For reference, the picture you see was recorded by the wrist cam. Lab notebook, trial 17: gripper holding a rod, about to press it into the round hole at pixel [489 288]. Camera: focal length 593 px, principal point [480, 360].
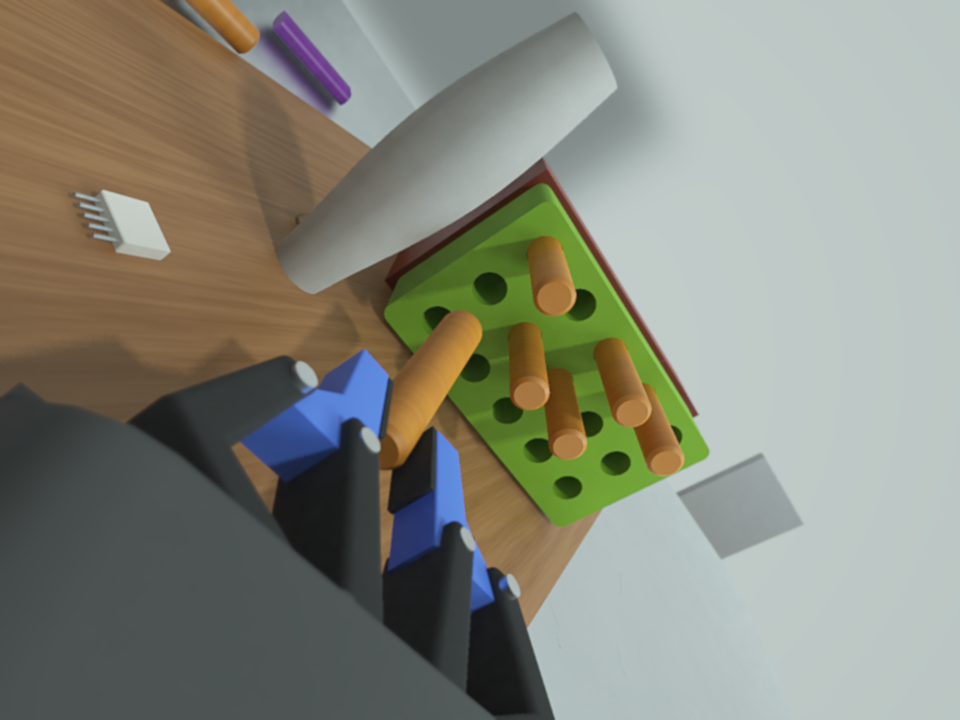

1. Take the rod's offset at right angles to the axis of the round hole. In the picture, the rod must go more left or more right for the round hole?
More right

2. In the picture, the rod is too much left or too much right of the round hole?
Too much left

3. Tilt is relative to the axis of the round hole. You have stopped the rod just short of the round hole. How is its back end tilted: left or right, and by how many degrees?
Left, 13°

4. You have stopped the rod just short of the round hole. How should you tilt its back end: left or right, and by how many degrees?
Right, 13°

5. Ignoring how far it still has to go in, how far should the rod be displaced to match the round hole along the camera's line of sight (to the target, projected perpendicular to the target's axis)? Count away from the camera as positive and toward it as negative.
+3.2 mm
